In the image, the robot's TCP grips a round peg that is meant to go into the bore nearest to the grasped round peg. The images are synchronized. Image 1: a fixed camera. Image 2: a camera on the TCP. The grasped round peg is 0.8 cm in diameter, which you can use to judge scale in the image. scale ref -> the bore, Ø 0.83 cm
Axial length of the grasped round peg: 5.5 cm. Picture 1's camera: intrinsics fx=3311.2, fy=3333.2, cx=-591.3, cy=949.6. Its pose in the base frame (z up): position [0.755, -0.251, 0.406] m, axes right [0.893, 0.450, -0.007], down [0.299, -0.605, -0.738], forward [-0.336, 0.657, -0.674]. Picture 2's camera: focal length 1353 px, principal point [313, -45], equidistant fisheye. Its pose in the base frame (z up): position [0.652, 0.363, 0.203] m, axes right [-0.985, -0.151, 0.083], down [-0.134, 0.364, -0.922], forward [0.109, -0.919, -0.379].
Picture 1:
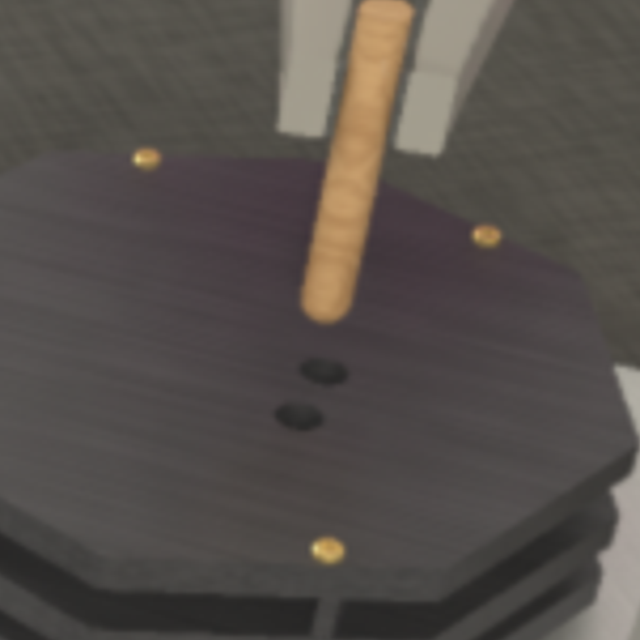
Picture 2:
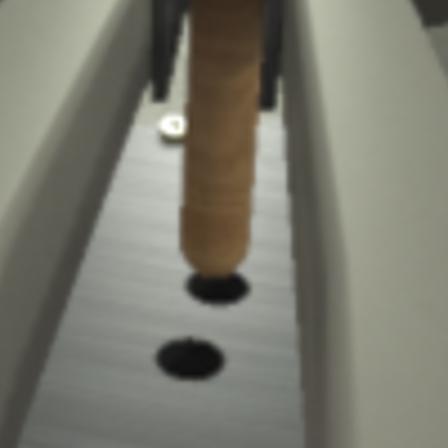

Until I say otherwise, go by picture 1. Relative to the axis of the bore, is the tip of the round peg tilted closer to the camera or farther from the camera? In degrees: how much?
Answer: 0°
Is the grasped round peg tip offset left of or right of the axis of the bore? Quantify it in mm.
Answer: left, 1.9 mm
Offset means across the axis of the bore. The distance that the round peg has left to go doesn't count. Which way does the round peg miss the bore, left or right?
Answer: left
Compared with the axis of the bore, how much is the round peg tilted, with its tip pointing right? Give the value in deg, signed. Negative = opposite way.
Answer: 0
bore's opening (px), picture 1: [324, 371]
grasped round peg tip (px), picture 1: [322, 318]
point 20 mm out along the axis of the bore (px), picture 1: [345, 266]
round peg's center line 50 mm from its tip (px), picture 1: [380, 37]
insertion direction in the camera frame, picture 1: [0.01, 0.74, 0.67]
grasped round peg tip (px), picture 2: [212, 269]
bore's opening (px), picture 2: [190, 359]
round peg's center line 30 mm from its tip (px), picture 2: [226, 32]
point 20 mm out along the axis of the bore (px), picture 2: [197, 218]
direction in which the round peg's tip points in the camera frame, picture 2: [-0.08, 0.92, 0.38]
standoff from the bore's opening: 11.4 mm
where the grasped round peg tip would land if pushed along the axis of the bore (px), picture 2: [208, 346]
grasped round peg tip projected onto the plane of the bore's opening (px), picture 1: [310, 377]
